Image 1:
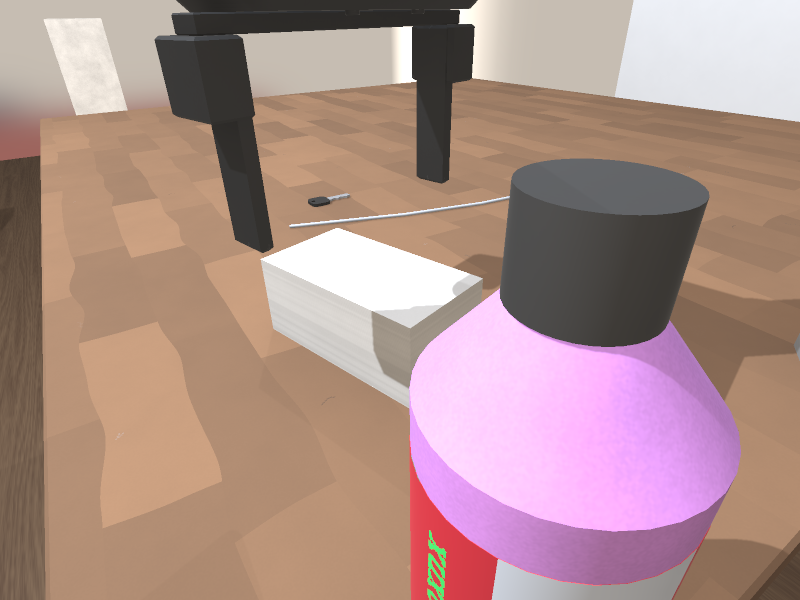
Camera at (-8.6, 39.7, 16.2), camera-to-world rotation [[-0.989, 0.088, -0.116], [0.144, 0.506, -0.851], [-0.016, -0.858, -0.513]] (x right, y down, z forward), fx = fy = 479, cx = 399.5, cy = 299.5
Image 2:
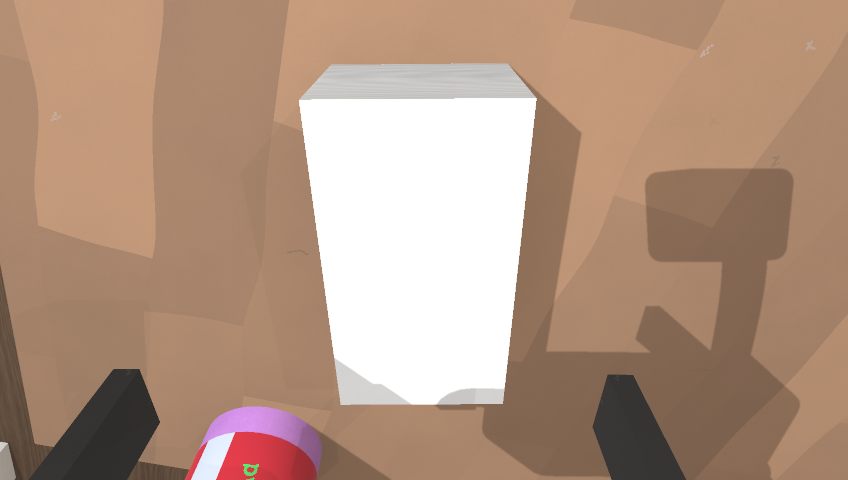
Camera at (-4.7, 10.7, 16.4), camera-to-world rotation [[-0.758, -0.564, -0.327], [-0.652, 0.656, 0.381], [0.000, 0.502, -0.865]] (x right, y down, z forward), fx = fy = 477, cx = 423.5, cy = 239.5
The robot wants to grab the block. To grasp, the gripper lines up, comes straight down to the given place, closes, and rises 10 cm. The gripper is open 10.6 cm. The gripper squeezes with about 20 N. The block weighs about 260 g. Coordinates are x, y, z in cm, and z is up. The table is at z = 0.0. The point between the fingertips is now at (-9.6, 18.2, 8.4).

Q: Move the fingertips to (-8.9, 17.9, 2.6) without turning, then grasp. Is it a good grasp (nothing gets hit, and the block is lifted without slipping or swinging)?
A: Yes.

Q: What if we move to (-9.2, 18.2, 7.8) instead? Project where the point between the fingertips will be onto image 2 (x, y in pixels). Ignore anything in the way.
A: (364, 366)

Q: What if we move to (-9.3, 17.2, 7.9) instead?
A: (393, 350)
